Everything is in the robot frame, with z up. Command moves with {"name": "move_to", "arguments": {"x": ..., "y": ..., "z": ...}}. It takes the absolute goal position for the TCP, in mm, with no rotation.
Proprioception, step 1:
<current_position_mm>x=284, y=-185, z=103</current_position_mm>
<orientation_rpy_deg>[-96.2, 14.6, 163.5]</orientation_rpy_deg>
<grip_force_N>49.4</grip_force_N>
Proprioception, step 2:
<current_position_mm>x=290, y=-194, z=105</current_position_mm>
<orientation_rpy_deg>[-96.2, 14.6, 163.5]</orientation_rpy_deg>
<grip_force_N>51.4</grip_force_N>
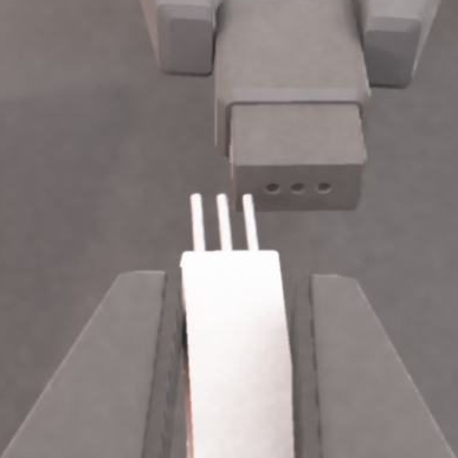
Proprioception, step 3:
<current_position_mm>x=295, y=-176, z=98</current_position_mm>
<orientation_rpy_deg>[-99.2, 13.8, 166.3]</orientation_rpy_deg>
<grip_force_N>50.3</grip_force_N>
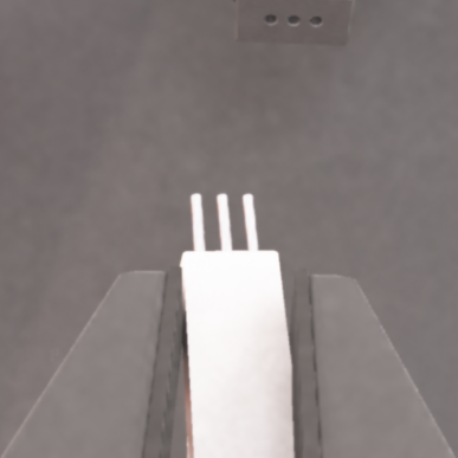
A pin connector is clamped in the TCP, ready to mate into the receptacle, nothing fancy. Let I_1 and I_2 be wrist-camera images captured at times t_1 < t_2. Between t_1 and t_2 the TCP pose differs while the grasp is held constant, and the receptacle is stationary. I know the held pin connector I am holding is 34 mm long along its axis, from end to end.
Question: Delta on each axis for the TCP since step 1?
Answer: x=11, y=9, z=-5
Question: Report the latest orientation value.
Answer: [-99.2, 13.8, 166.3]
